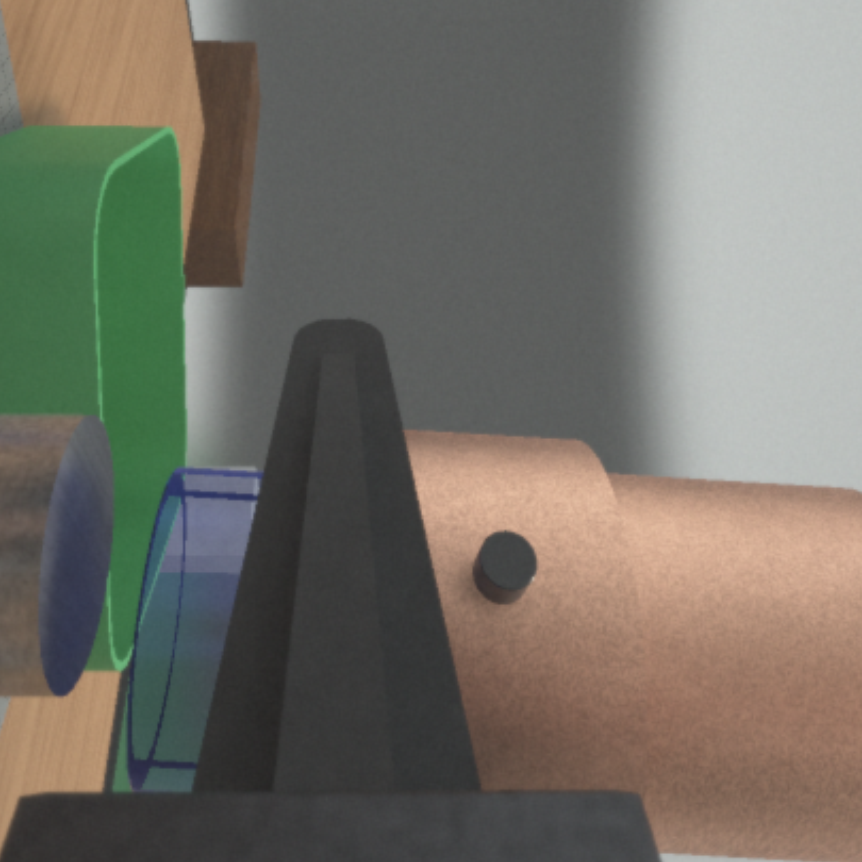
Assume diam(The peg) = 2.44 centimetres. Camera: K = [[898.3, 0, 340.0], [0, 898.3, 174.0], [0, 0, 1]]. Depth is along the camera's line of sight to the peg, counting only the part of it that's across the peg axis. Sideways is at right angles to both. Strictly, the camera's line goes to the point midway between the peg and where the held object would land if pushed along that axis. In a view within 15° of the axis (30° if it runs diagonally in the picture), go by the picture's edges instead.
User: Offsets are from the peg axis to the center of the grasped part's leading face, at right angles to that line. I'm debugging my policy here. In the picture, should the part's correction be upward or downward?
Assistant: Upward
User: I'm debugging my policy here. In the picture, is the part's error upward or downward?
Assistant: Downward
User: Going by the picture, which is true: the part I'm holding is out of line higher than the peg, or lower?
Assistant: lower
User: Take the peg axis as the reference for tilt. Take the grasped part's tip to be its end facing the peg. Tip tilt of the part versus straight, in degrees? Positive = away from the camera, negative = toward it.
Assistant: -2°
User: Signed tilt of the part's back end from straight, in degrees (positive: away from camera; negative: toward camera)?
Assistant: +2°
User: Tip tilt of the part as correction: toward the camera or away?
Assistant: As correction, the tip should be tilted 2° away from the camera.
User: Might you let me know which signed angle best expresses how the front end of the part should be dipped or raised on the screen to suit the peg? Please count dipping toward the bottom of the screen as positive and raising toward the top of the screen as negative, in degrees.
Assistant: +3°
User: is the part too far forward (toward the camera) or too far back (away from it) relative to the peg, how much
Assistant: too far back, 15.6 mm
